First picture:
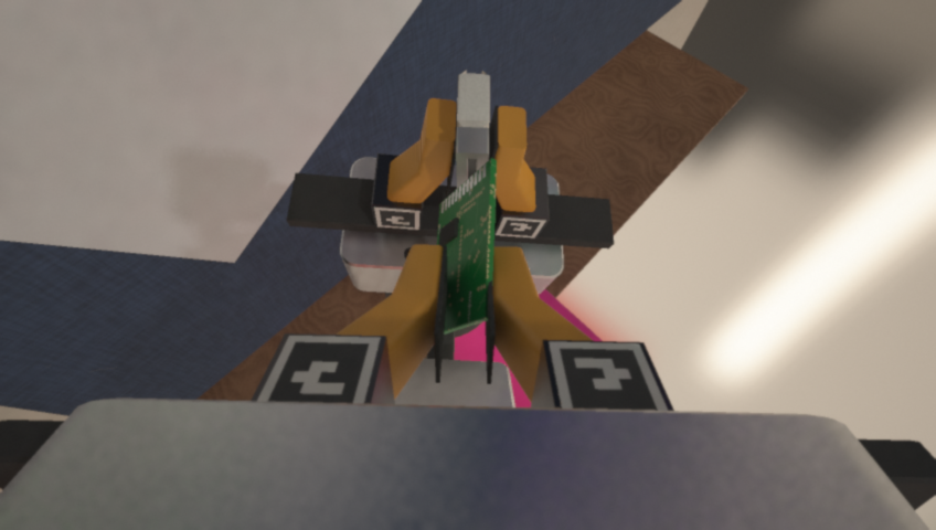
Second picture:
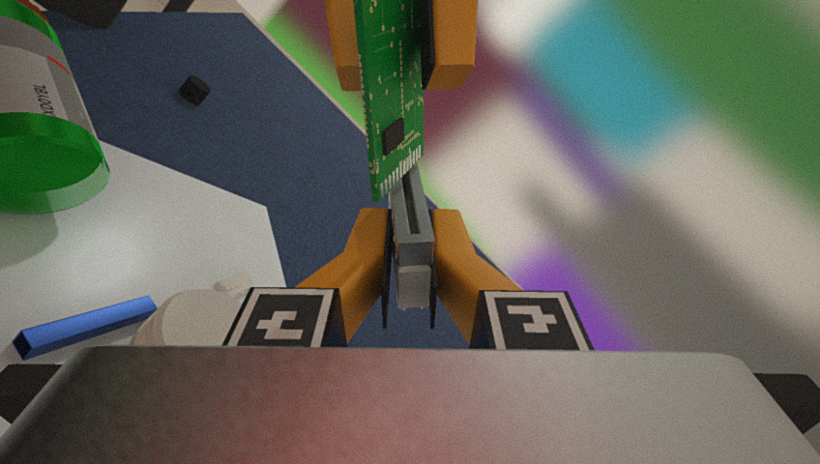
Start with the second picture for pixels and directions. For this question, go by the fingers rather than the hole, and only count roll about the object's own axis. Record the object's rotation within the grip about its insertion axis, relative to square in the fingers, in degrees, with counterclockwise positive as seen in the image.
-29°
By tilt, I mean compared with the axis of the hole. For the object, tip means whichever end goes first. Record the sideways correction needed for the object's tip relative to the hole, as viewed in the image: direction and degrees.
Left, 2°
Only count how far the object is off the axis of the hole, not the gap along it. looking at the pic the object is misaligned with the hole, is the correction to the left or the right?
to the right
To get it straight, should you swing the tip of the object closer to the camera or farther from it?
farther
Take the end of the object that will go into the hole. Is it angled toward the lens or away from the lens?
Toward the lens
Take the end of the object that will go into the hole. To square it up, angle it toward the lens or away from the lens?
Away from the lens
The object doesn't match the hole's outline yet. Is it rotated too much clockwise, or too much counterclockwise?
It's rotated too much clockwise.
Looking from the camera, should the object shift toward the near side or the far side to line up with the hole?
Near side
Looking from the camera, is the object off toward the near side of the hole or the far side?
Far side
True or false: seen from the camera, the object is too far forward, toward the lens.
False
